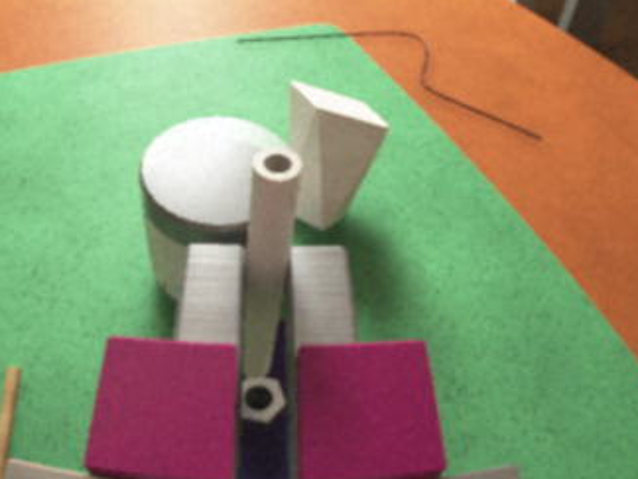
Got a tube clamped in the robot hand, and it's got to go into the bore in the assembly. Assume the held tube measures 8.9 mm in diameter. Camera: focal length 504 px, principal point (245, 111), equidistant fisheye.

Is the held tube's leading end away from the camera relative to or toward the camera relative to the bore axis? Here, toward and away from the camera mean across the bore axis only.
away
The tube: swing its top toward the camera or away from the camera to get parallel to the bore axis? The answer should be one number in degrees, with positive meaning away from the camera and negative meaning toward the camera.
-1
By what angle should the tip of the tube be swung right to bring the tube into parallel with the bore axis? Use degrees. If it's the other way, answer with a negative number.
-1
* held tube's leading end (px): (254, 365)
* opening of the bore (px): (258, 397)
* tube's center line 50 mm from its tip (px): (265, 273)
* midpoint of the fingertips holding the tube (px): (265, 255)
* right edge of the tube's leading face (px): (269, 368)
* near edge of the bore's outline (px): (256, 410)
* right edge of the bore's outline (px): (273, 400)
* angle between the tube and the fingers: 91°
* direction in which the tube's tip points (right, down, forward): [-0.03, 0.80, 0.59]
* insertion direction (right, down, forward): [-0.05, 0.79, 0.61]
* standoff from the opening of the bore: 19 mm
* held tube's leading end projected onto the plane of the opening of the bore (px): (251, 387)
